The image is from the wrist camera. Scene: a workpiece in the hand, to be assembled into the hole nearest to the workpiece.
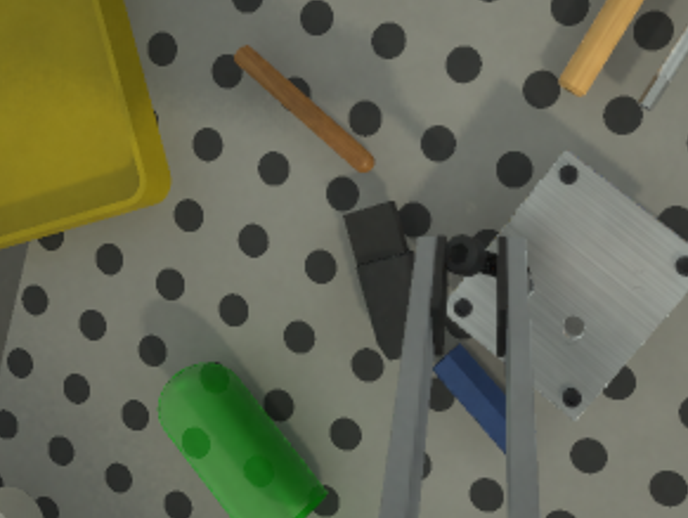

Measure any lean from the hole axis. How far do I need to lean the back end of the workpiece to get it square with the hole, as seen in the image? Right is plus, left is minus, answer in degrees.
19°
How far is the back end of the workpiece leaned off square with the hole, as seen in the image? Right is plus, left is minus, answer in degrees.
-19°
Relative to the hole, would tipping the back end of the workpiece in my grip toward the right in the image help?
Yes
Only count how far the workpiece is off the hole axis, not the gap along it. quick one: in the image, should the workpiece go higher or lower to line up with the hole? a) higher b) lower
b
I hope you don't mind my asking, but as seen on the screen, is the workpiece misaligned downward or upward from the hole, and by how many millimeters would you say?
Upward, 5 mm
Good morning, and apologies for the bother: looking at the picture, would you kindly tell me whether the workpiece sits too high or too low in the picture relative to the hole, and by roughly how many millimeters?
Too high, by 5 mm
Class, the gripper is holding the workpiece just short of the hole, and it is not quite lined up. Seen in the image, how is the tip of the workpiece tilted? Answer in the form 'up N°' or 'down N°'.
down 16°
